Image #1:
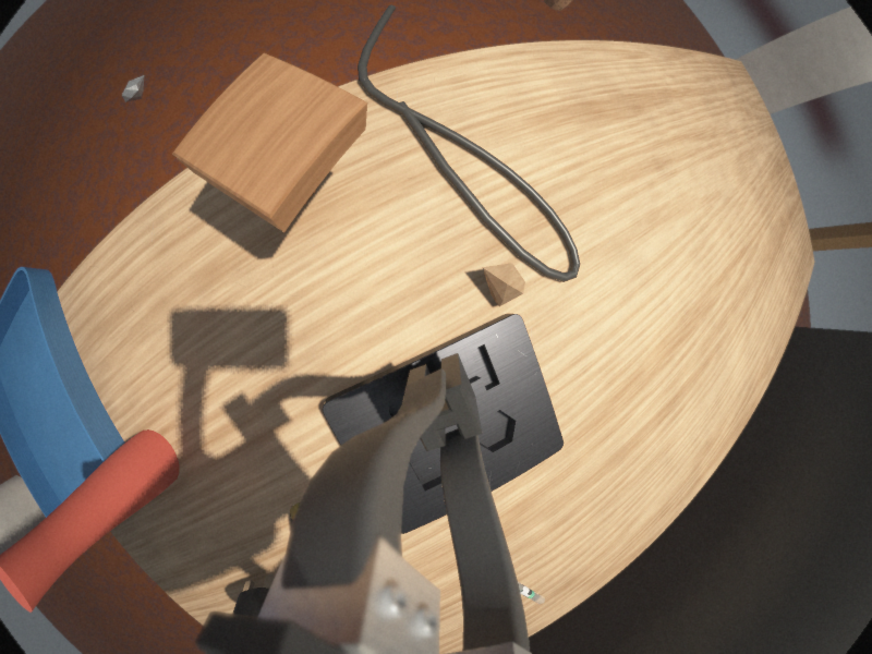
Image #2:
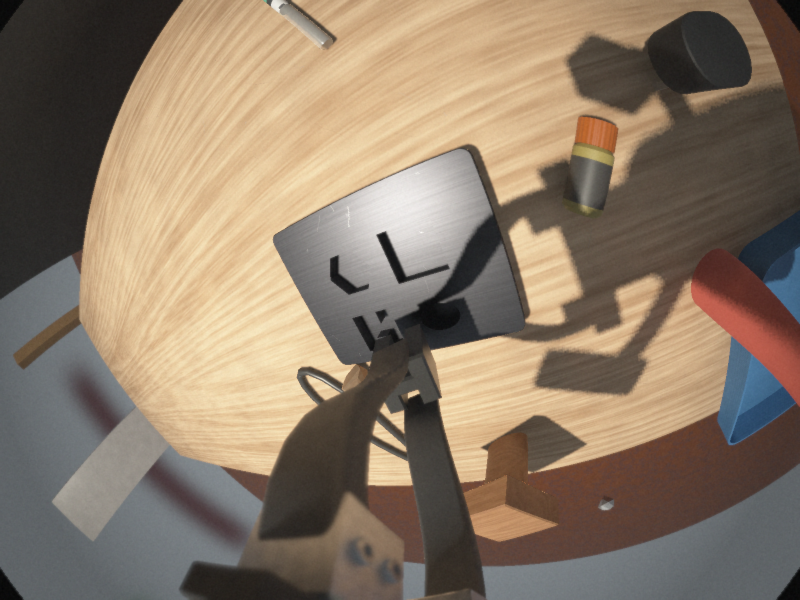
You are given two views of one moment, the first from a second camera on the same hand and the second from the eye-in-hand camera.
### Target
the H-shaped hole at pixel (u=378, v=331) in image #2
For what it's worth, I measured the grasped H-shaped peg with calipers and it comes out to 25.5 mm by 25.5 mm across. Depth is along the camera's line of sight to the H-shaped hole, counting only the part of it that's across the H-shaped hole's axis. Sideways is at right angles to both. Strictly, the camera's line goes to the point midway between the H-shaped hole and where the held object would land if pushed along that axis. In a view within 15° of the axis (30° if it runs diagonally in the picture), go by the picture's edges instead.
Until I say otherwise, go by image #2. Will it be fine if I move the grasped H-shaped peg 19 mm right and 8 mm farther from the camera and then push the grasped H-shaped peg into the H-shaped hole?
No. That move goes the wrong way. Tilt the grasped H-shaped peg's rear end 8° left and 18° farther from the camera, pivoting on its leading end. Shift the grasped H-shaped peg 19 mm left and 8 mm farther from the camera. Then slide it straight in.
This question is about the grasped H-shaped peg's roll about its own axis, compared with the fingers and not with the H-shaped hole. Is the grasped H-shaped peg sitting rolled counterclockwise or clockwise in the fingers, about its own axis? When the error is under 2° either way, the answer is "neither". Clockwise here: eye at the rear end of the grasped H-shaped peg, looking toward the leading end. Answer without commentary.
clockwise
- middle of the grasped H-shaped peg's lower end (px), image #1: (443, 382)
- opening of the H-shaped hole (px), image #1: (472, 374)
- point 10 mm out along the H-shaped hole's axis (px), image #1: (479, 377)
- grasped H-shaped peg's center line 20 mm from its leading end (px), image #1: (443, 401)
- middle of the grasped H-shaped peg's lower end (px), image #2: (406, 350)
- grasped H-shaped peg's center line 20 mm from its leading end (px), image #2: (406, 368)
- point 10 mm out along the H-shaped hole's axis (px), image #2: (373, 340)
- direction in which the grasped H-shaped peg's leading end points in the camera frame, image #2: [0.02, -0.28, 0.96]
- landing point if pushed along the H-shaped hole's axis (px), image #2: (412, 336)
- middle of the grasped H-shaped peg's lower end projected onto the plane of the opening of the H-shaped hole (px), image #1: (436, 376)
